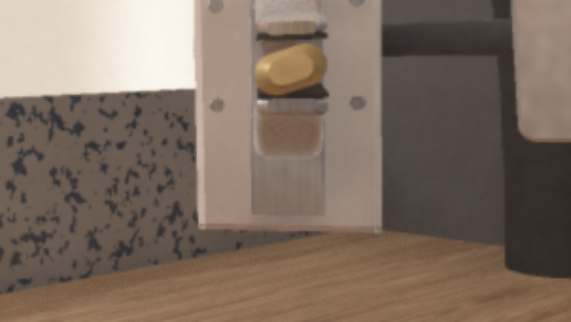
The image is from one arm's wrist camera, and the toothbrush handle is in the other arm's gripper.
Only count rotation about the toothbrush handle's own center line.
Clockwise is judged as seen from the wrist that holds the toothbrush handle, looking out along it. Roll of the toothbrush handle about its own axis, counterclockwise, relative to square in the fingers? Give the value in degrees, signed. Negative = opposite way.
-17
